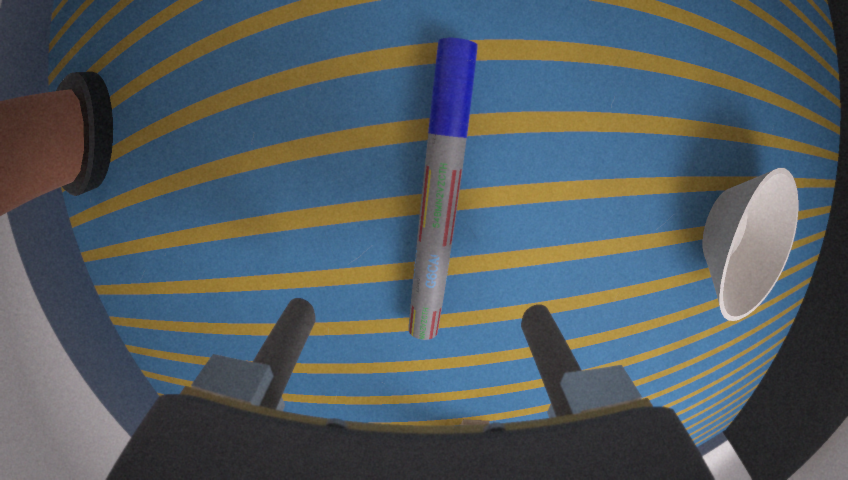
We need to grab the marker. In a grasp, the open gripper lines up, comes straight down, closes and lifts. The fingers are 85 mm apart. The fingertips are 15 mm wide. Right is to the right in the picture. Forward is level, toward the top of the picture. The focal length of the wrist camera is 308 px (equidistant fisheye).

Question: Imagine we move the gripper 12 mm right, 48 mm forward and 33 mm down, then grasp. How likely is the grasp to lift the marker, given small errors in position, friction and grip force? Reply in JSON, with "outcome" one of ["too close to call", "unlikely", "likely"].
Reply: {"outcome": "likely"}

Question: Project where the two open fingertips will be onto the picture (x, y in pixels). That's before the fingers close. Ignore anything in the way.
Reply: [349, 179] and [538, 186]

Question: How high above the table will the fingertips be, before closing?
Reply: 7 mm

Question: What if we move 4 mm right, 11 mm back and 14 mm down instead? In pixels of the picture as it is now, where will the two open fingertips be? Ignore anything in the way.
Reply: [335, 316] and [518, 320]

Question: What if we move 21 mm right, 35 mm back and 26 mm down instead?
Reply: [379, 339] and [534, 339]

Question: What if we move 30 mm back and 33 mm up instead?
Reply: [308, 422] and [526, 427]

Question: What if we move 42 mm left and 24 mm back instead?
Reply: [248, 346] and [420, 363]

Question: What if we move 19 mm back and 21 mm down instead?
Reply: [334, 320] and [504, 324]
